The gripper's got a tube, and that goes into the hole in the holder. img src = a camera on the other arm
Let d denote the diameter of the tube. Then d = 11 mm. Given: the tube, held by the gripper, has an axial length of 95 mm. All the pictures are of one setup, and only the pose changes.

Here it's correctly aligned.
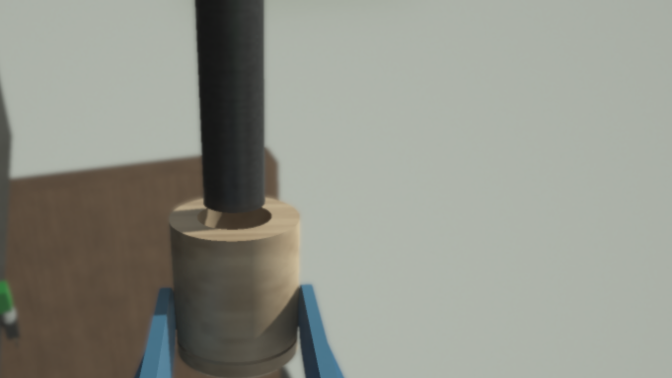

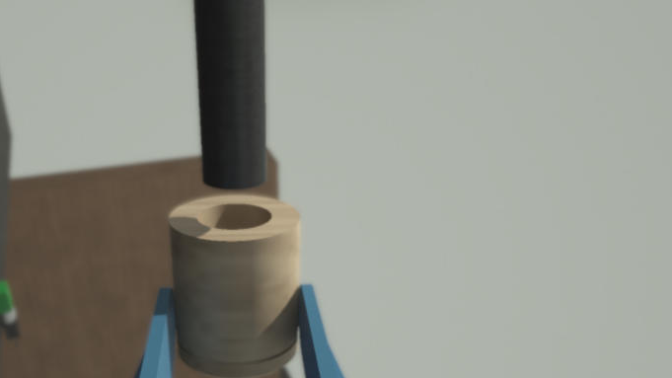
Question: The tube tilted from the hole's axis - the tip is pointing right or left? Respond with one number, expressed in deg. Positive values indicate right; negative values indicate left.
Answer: 0.4

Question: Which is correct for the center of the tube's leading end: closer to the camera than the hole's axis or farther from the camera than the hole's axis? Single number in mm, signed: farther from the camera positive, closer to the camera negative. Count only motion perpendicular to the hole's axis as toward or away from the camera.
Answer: -3.1
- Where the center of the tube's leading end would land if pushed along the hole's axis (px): (235, 222)
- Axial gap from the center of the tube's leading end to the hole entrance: 7.8 mm

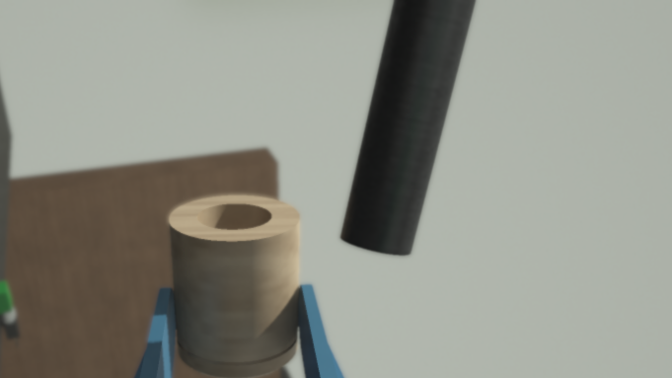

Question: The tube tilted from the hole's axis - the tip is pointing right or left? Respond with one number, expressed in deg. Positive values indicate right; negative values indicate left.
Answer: -10.7

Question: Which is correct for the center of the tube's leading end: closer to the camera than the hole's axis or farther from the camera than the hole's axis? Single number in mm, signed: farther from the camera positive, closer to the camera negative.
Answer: -20.0
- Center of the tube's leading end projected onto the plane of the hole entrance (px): (374, 264)
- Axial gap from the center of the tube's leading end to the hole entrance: 3.2 mm

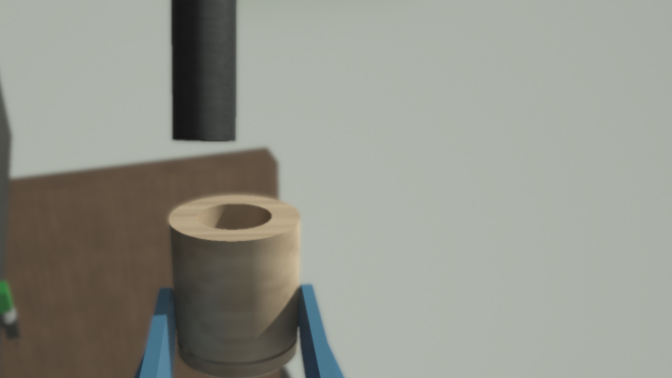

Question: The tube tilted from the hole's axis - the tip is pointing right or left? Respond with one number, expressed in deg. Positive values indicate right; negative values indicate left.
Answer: -1.9

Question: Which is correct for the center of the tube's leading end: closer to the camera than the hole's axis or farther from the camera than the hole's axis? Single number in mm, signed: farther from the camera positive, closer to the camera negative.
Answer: 0.4
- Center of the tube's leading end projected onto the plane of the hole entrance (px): (207, 216)
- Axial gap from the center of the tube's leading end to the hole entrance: 13.7 mm

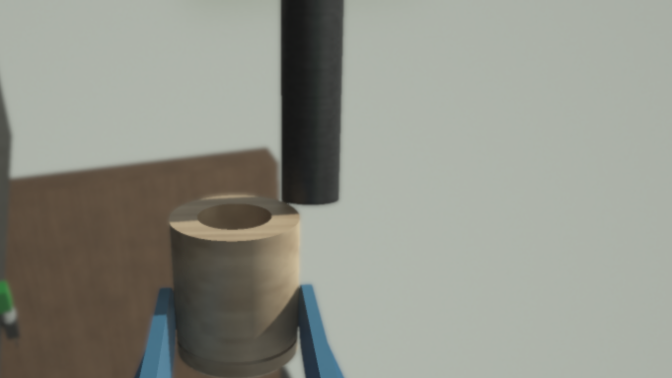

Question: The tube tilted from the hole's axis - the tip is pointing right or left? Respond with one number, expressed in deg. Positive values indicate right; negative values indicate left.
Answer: 0.4

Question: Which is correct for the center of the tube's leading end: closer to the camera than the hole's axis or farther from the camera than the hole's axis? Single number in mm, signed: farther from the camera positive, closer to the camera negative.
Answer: 7.1
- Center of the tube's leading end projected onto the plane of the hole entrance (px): (309, 202)
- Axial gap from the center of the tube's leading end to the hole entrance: 0.8 mm

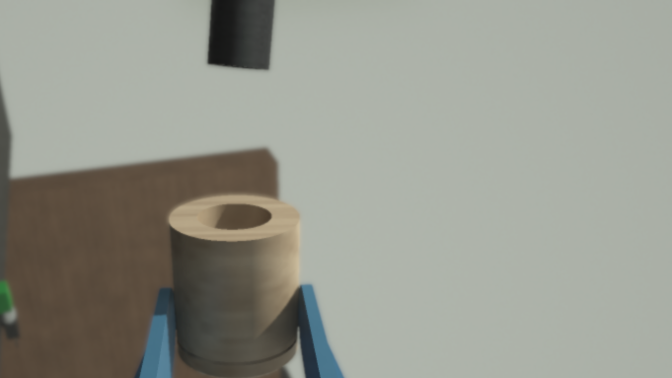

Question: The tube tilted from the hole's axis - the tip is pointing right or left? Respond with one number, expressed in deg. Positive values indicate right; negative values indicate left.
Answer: -5.6

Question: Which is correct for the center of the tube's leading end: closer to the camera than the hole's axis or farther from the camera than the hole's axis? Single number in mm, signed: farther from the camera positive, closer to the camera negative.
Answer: 7.9
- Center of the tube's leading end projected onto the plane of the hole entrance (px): (240, 201)
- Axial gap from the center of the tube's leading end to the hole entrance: 24.6 mm

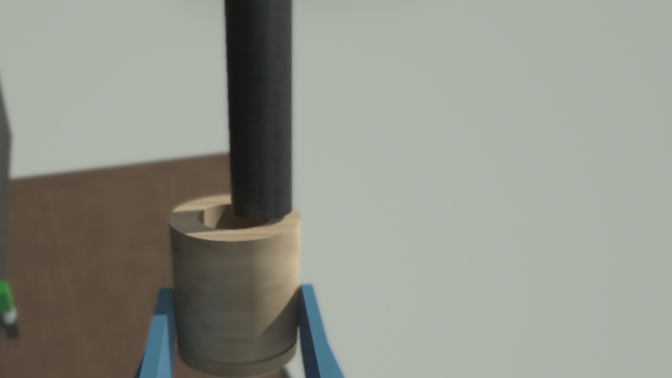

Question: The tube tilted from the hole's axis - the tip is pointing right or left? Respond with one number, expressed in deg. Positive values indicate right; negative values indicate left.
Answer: 0.5

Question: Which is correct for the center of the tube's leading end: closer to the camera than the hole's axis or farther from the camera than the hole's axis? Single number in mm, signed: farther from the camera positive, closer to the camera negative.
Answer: 0.1
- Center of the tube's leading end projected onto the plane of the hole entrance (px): (261, 215)
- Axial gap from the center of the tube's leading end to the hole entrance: 1.1 mm

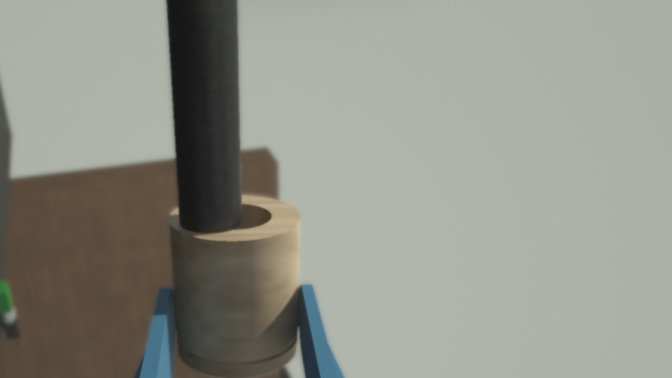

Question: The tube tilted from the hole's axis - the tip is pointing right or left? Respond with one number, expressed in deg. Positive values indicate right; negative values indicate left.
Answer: 0.0

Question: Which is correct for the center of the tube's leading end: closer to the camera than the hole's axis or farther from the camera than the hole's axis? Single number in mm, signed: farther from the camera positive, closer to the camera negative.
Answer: -2.9
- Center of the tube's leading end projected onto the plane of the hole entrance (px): (210, 222)
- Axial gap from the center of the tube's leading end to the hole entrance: 0.2 mm
